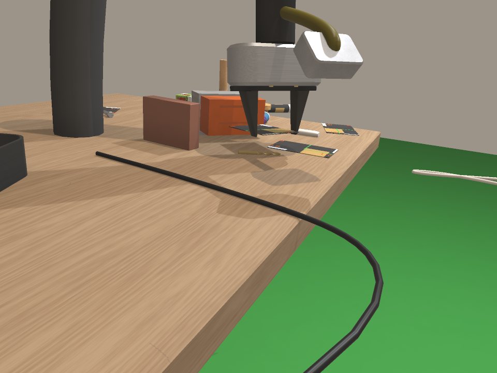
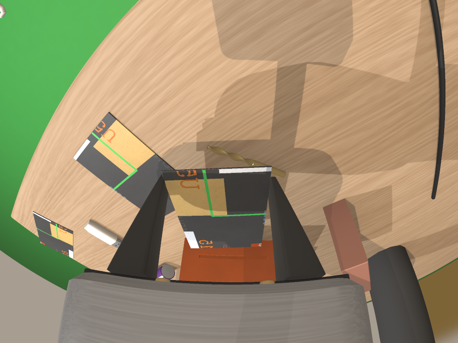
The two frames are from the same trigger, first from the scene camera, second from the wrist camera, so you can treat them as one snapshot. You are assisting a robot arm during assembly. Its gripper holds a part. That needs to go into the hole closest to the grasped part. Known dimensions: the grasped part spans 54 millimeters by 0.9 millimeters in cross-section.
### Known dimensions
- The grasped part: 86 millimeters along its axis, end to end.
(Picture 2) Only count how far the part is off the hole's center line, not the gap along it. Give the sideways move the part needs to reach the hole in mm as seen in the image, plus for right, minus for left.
+6.9 mm
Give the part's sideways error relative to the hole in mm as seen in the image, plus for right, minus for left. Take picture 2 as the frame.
-6.9 mm
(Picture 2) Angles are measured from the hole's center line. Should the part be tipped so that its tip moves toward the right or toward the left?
Its tip should move toward the left.
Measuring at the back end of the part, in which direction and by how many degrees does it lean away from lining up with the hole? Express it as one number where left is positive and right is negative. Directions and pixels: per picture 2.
+5°
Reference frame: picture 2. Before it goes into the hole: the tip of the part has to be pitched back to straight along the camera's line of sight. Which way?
Toward the lens
